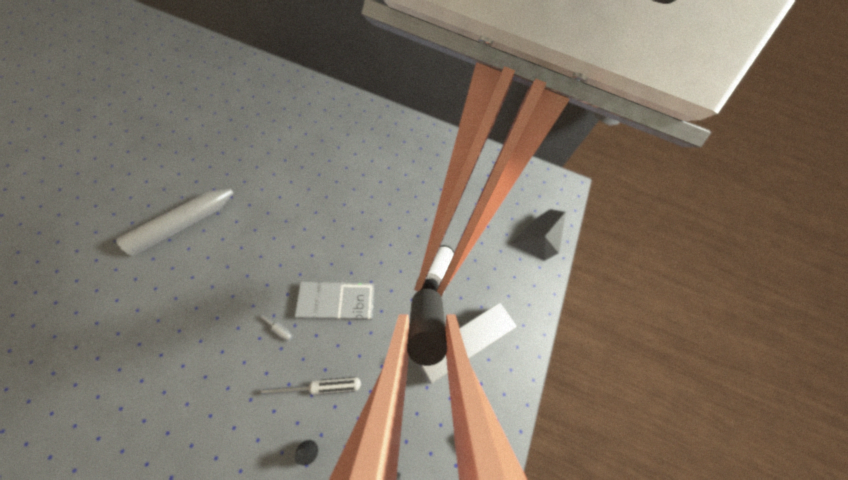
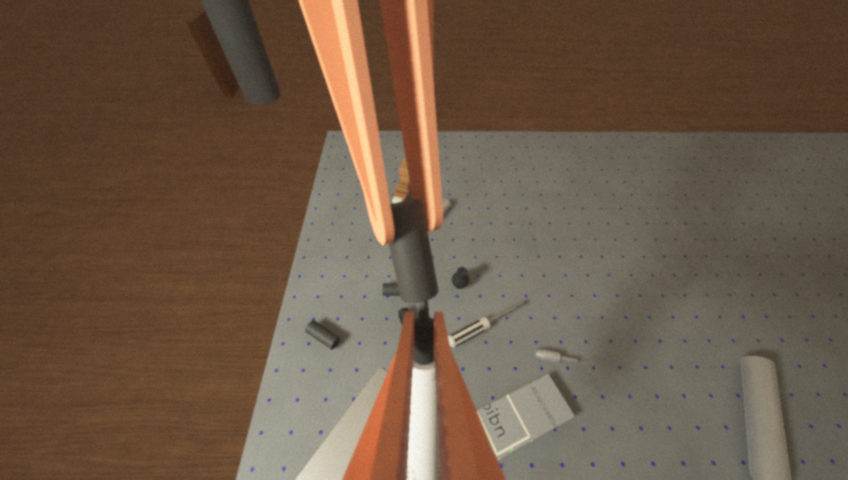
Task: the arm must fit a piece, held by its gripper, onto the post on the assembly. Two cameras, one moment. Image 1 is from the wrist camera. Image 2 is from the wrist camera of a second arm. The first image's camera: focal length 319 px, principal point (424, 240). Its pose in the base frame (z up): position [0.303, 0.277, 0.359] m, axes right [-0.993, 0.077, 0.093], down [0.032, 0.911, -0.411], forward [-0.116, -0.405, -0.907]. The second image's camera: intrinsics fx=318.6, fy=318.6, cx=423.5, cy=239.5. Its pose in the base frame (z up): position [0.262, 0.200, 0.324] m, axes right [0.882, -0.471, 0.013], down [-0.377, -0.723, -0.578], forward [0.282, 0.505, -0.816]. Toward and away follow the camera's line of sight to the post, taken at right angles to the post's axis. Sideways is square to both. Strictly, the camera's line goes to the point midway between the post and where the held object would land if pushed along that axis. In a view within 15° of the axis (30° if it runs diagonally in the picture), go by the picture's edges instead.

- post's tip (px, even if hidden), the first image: (422, 305)
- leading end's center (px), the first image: (426, 302)
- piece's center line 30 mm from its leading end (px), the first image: (427, 342)
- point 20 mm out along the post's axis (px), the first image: (413, 323)
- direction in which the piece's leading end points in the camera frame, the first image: [0.01, -0.29, 0.96]
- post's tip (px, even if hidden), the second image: (424, 296)
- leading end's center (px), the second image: (419, 294)
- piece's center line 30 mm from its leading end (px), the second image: (403, 214)
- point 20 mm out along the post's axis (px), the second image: (424, 246)
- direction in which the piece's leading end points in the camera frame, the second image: [0.18, 0.95, 0.25]
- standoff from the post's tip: 2 mm
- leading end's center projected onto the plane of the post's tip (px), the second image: (419, 300)
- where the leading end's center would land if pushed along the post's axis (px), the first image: (427, 300)

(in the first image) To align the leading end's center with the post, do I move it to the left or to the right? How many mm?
left, 2 mm

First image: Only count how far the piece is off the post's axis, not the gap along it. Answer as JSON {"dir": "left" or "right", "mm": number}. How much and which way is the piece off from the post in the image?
{"dir": "right", "mm": 2}

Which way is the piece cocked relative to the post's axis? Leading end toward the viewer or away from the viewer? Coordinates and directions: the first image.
toward

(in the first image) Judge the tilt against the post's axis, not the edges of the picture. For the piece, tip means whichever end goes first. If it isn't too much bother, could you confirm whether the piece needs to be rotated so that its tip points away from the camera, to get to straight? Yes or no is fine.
Yes

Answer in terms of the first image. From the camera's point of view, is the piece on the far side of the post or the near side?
The near side

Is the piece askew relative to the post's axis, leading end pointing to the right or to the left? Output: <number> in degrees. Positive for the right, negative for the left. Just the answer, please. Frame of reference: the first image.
-10.5

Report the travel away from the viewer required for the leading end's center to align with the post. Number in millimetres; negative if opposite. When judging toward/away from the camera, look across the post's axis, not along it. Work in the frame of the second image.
3

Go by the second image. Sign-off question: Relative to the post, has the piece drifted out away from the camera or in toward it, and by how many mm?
In toward the camera, 3 mm
